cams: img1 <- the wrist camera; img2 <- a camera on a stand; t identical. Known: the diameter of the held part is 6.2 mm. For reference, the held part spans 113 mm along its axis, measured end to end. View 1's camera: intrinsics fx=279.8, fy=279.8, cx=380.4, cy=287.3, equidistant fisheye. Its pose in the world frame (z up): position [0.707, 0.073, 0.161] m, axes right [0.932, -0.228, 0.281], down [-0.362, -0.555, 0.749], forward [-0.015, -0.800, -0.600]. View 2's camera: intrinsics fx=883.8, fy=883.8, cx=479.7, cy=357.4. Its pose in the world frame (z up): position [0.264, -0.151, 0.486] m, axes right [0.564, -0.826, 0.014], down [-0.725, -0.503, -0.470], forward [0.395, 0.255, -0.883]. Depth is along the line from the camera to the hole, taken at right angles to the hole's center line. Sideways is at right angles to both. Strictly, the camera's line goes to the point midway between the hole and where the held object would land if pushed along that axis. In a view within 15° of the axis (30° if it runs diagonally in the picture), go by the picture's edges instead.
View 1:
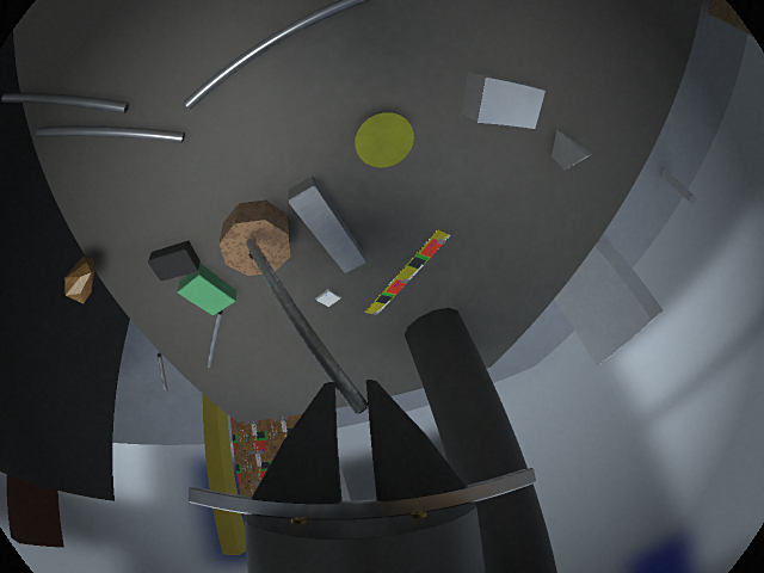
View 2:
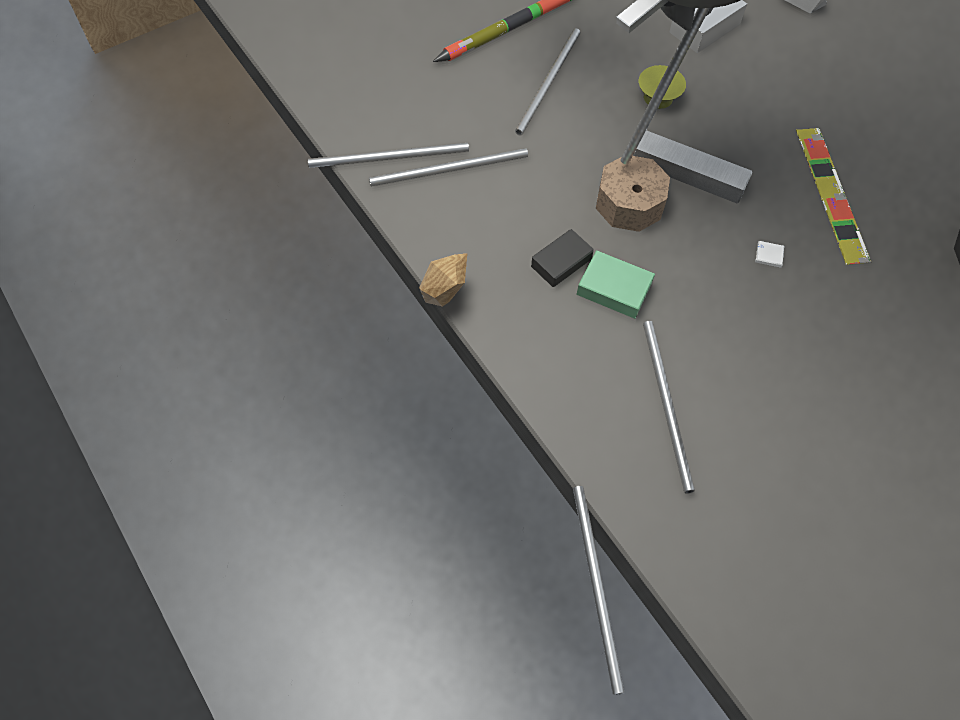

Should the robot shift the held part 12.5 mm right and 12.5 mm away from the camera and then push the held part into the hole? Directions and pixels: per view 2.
No. That move goes the wrong way. Swing the held part's rear end 12° left and 18° toward the camera, pivoting on its tip. Shift the held part 12.5 mm right and 12.5 mm toward the camera. Then push it straight in.
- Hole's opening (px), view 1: (254, 255)
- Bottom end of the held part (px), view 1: (250, 242)
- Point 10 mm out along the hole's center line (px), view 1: (253, 266)
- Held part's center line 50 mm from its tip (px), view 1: (284, 298)
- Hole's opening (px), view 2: (637, 187)
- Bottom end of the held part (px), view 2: (624, 161)
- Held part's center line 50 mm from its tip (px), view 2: (657, 97)
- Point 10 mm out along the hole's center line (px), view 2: (640, 178)
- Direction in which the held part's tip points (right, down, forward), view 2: [-0.30, 0.64, 0.71]
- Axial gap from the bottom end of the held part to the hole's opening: 8.1 mm
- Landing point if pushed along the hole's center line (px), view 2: (622, 169)
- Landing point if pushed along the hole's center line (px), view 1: (251, 234)
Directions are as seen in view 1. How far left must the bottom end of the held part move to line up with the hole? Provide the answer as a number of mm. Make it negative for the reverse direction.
-2.7
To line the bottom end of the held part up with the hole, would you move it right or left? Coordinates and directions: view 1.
Right
